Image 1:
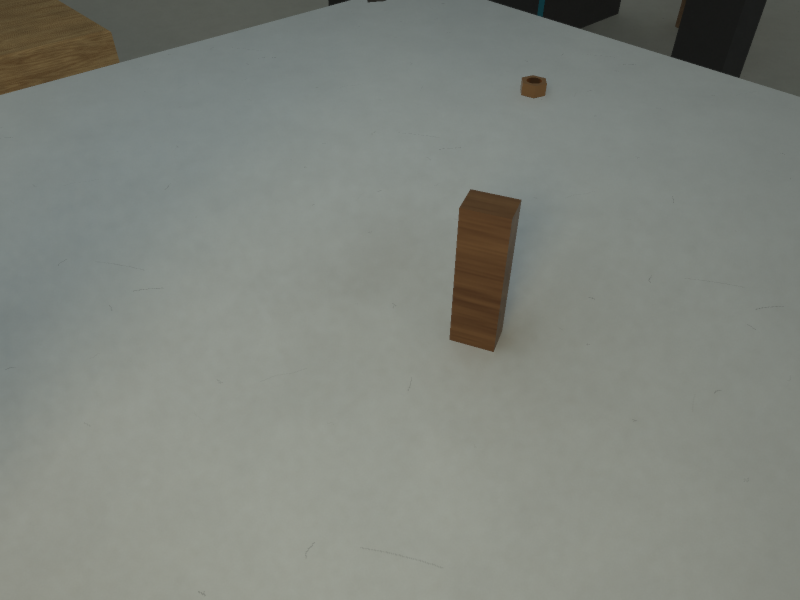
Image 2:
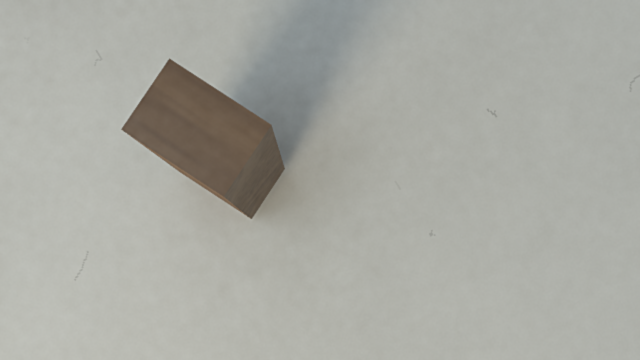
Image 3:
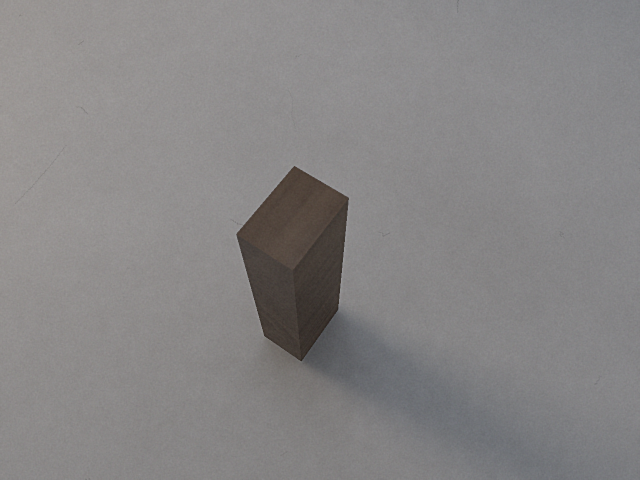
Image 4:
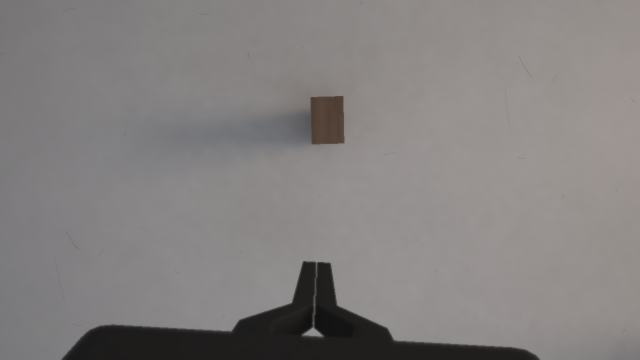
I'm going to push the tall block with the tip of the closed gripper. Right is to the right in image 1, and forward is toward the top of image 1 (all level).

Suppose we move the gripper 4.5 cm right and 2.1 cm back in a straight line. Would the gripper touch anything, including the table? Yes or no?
No
